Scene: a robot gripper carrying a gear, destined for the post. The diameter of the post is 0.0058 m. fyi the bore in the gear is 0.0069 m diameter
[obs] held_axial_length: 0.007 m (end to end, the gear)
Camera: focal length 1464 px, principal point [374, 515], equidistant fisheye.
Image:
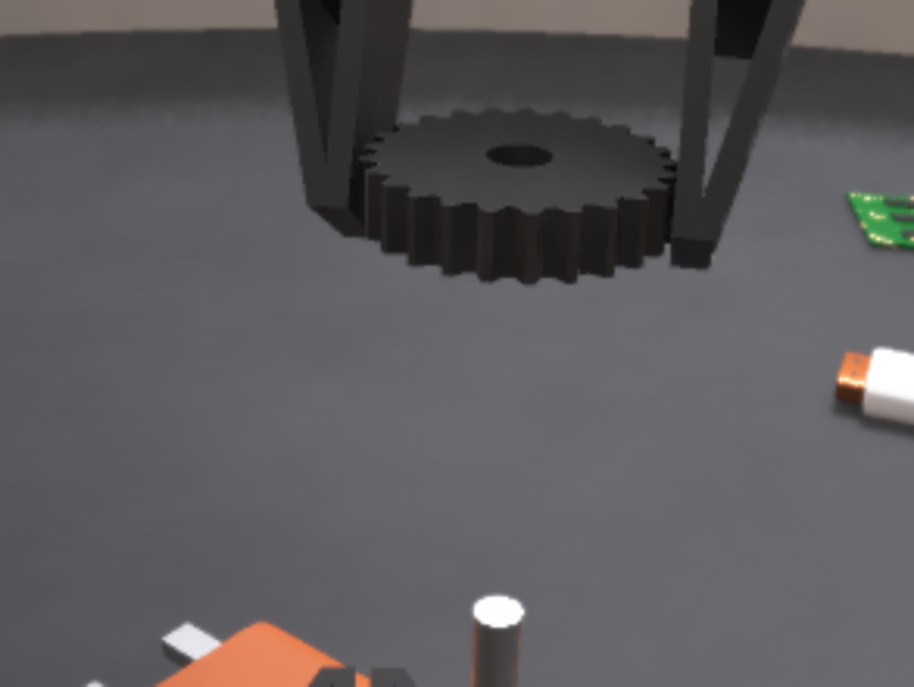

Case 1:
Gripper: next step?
It's lined up and straight, so push it straight on.
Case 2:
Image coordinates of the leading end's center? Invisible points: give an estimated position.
[517, 220]
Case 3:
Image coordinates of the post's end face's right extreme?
[522, 612]
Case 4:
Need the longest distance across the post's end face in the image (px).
48 px
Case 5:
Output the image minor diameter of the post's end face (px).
29 px
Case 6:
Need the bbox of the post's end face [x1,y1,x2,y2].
[474, 596, 522, 626]
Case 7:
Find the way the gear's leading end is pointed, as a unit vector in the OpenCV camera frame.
[0.01, 0.83, 0.55]
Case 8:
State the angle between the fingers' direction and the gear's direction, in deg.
33 deg
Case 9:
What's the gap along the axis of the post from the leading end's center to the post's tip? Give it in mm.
50.0 mm
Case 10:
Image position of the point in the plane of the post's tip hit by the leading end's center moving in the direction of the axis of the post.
[499, 611]
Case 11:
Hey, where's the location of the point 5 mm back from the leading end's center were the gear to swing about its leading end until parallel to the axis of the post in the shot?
[519, 175]
